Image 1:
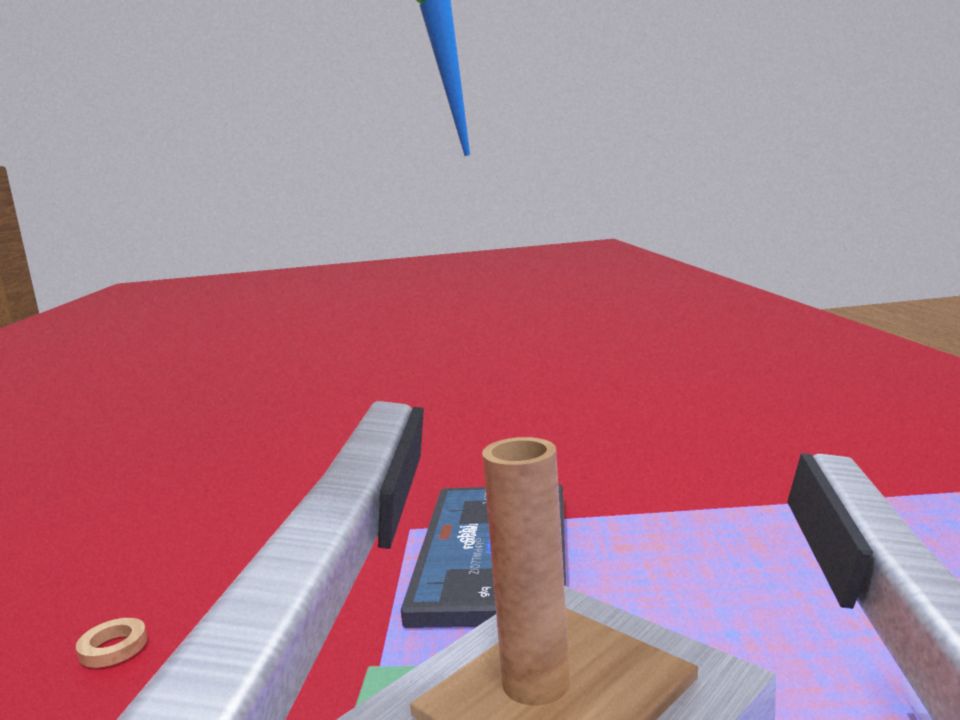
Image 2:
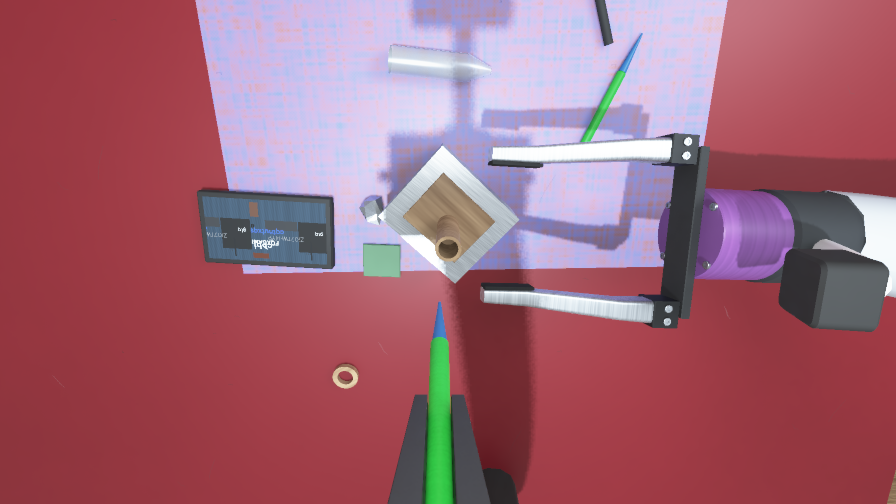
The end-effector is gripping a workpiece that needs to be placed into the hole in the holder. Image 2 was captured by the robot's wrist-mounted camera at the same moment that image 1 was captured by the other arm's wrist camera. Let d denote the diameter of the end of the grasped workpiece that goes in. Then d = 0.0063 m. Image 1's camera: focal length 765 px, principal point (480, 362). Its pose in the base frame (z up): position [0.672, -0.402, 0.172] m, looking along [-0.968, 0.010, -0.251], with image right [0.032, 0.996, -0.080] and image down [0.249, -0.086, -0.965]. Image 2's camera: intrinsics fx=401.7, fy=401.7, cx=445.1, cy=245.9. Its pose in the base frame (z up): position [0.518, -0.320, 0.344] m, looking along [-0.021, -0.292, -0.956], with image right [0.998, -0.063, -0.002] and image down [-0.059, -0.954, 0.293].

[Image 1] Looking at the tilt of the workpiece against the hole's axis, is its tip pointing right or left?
Right
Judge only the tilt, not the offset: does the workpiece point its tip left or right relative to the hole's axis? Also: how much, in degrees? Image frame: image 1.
7° right
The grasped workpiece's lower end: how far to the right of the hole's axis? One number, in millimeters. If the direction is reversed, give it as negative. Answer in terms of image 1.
-6.1
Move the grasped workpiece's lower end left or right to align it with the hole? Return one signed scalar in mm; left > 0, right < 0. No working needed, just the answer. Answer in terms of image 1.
-6.1
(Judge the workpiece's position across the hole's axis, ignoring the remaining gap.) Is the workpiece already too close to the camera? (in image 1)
No
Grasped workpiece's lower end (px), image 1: (467, 155)
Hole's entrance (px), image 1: (519, 450)
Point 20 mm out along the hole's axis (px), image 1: (512, 362)
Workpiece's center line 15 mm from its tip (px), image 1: (451, 79)
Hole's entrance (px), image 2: (448, 249)
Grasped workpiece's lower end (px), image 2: (439, 302)
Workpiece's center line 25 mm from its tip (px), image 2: (439, 335)
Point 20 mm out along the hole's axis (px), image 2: (448, 259)
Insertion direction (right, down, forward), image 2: [0.00, -0.29, 0.96]
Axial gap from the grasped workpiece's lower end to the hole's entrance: 63.0 mm
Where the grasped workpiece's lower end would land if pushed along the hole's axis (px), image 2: (441, 258)
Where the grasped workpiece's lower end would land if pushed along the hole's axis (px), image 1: (491, 445)
